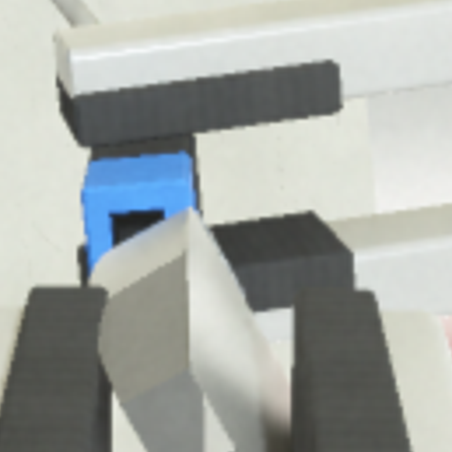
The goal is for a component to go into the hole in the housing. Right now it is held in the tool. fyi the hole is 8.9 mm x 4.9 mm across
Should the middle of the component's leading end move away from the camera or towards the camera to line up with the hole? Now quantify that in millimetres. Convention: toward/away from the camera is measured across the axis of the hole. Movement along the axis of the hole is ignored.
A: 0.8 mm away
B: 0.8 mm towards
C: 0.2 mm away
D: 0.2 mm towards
A
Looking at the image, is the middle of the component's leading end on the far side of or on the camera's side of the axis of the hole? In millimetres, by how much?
Camera's side, 0.8 mm
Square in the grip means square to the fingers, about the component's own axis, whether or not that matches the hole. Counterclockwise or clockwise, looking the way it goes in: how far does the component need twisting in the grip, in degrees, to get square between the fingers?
clockwise, 30 degrees
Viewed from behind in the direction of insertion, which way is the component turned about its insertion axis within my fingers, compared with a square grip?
Anticlockwise
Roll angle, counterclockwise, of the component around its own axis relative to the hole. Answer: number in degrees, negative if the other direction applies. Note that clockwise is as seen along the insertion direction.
24
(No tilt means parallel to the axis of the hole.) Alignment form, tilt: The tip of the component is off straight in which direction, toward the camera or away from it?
The tip is off straight by 9° away from the camera.
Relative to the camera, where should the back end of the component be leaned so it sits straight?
Away from the camera
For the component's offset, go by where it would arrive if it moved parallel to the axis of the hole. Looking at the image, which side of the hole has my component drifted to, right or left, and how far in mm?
Right, 5.0 mm
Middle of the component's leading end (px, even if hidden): (199, 262)
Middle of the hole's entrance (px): (141, 258)
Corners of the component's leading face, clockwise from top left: (156, 234), (197, 211), (241, 289), (200, 312)
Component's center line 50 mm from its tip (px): (196, 405)
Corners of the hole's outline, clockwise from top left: (108, 212), (164, 207), (174, 303), (119, 308)
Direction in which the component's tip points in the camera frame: [0.03, -0.15, 0.99]
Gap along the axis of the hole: 2.5 mm
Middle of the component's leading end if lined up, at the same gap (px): (140, 267)
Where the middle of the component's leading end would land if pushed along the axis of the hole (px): (199, 253)
